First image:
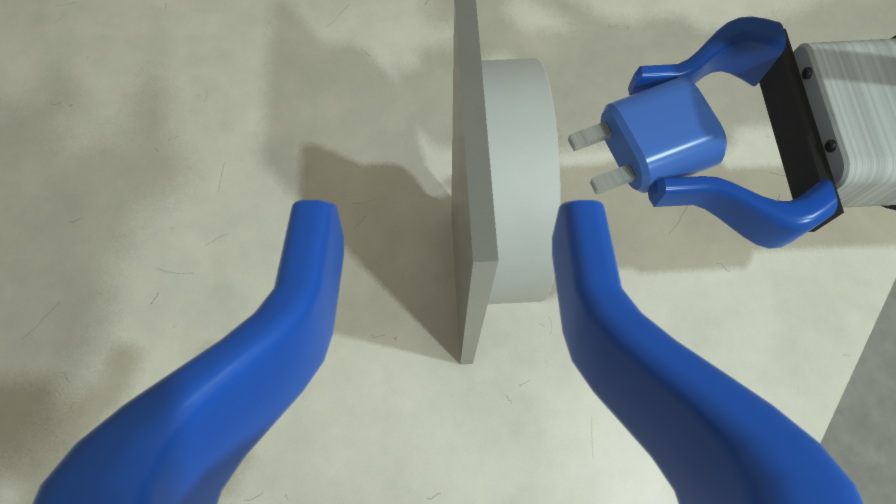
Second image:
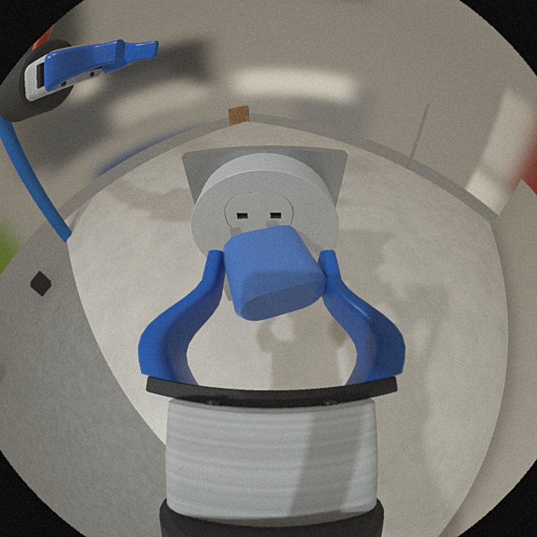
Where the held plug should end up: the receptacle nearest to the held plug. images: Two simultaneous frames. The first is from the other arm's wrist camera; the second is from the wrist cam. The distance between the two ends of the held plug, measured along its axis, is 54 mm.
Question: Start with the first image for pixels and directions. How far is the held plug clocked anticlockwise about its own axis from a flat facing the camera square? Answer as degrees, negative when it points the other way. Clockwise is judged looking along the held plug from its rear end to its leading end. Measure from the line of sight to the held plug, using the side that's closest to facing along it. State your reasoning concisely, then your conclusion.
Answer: Across its leading end, its midline runs from (567,137) to (596,193)
Square to the camera, that would run from (570,132) to (593,196)
So it's rolled about 23° clockwise
=> -23

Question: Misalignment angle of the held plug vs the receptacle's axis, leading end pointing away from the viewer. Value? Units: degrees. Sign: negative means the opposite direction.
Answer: -4

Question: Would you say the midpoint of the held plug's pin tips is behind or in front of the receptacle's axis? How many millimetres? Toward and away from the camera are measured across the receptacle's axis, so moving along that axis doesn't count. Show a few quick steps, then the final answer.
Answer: The first image: leading end at (581,164), receptacle at (542,166)
The second image: leading end at (253,226), receptacle at (258,215)
Let g be the gap along the axis, d the offset away from the first image's camera, and s the offset downward in the first image
s ≈ 0.0 mm
In the first image it looks 16.2 mm out along the axis: 0.98 g - 0.19 d = 16.2
In the second image it looks 6.5 mm out along the axis: 0.63 g + 0.64 d + 0.43 s = 6.5
Solving: g = 15.5 mm, d = -5.1 mm
=> In front, 5.1 mm

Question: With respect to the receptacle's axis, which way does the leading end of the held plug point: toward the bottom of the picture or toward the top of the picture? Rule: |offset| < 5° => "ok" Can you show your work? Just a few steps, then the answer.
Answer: Leading end at (581,164)
50 mm back along its center line: (691,123)
If it were straight, that would be at (700,159)
The difference has a component of 36.8 px toward the top of the picture
At about 2.42 px/mm, that's 36.8 / 2.42 = 15.2 mm
Its rear end leans asin(15.2 / 50) = 18° that way, so its leading end points toward the bottom of the picture
=> Down

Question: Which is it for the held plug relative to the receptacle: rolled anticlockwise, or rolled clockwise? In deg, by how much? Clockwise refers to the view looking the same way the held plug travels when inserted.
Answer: 0°
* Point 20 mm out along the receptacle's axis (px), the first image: (589,164)
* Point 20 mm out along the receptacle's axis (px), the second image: (257,236)
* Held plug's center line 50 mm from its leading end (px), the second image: (281,294)
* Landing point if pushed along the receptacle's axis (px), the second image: (254,210)
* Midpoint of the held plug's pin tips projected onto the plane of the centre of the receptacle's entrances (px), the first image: (544,166)
